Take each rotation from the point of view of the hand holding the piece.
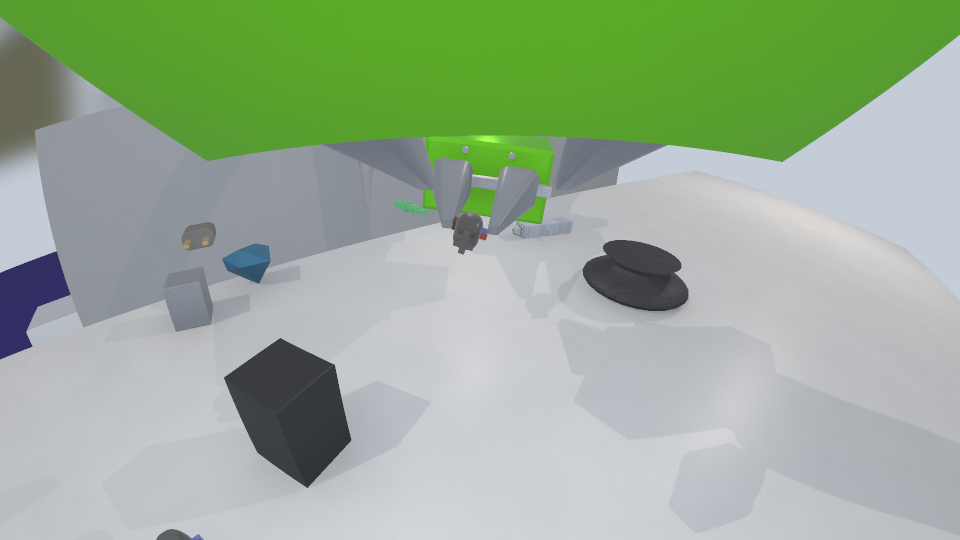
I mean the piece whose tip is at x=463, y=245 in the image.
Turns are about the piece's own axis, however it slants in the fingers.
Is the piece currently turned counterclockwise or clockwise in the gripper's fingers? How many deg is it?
10° counterclockwise

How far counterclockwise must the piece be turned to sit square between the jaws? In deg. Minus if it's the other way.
-10
